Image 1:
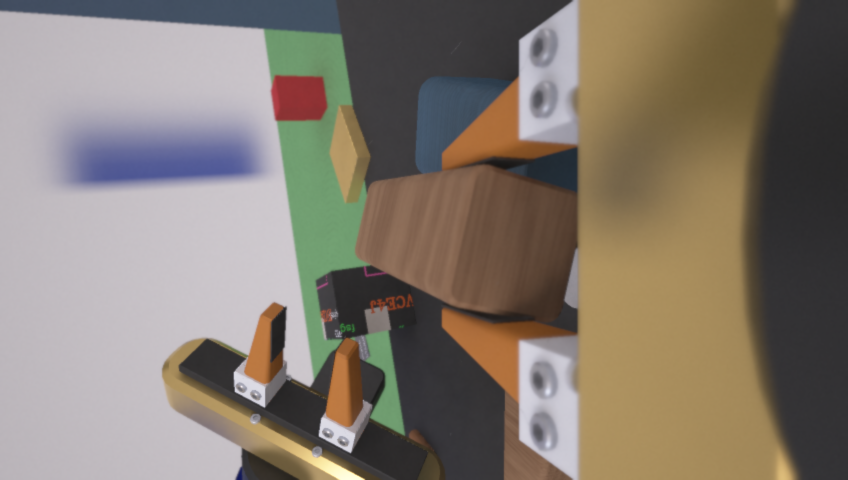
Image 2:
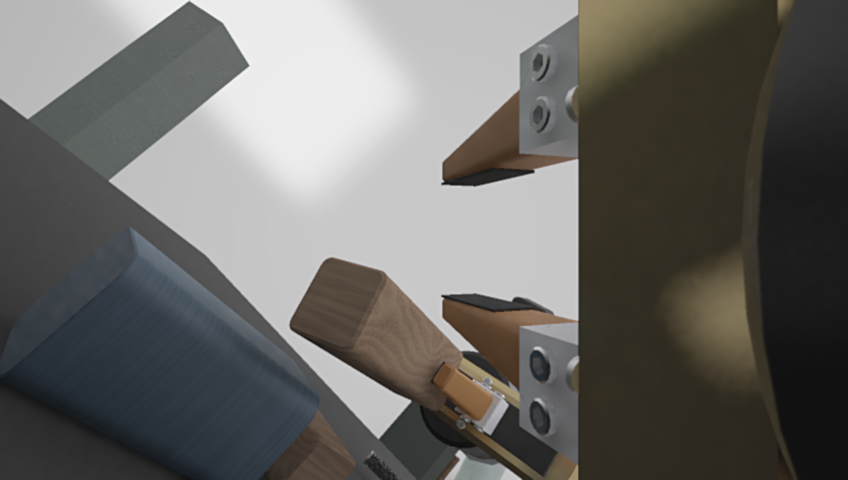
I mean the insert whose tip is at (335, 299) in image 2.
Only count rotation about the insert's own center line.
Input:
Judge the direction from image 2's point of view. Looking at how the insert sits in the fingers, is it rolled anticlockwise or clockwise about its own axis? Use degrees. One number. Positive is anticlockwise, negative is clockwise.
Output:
12.0
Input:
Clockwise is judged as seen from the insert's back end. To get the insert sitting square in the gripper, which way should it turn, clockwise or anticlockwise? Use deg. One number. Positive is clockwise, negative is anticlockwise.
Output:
-12.0
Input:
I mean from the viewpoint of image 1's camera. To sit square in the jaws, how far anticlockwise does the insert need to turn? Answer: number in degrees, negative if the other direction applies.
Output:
12.0
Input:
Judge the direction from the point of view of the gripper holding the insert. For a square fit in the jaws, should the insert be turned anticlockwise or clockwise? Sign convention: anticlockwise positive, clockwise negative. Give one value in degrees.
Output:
12.0
